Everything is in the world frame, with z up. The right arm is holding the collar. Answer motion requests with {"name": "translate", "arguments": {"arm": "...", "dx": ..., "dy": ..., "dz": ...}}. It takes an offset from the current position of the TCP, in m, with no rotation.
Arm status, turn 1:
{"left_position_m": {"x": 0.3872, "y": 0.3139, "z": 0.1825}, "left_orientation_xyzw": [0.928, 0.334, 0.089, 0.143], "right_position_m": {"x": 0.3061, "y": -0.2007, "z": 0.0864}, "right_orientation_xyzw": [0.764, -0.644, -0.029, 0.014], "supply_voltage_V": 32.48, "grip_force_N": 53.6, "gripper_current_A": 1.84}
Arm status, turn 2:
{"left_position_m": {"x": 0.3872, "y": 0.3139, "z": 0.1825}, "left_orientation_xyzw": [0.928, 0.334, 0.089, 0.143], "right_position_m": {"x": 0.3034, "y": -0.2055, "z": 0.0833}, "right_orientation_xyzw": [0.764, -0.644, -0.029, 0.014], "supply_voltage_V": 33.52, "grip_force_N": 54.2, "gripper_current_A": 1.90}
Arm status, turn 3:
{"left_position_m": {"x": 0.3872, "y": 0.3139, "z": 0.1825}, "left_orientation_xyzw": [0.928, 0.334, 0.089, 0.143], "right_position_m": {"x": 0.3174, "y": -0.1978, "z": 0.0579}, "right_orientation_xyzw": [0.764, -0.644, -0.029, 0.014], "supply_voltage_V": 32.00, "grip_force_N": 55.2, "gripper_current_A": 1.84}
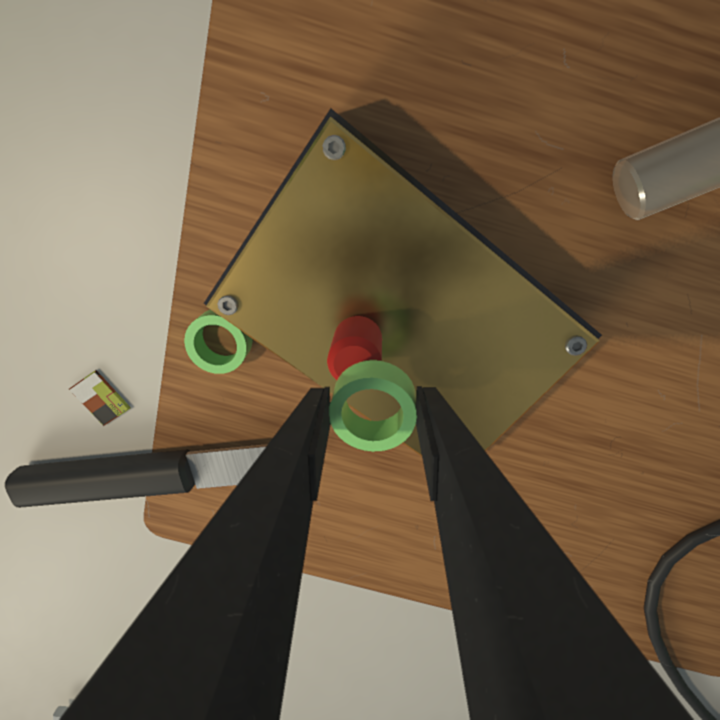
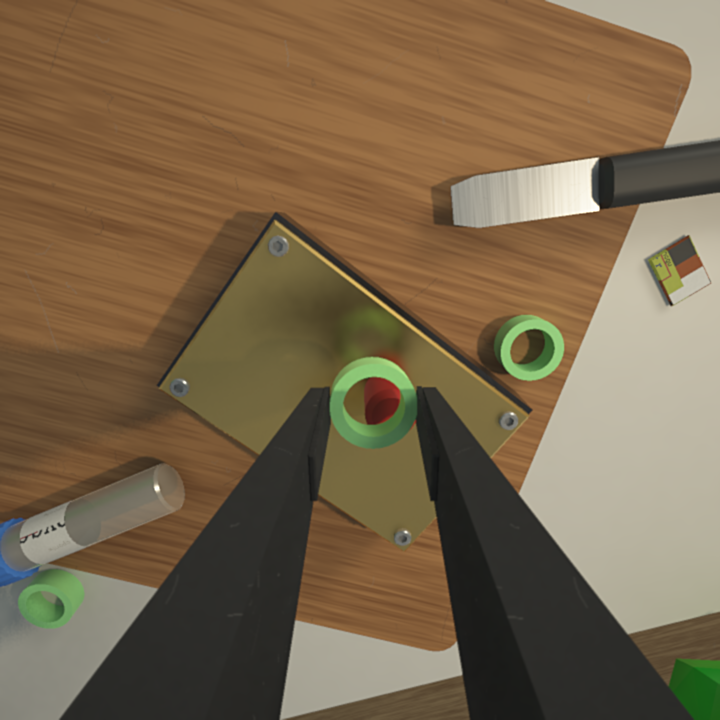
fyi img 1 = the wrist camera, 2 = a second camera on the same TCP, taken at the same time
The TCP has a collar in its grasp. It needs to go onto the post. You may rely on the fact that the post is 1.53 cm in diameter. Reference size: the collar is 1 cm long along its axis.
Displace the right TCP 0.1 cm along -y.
{"name": "translate", "arguments": {"arm": "right", "dx": 0.0000, "dy": -0.0010, "dz": 0.0000}}
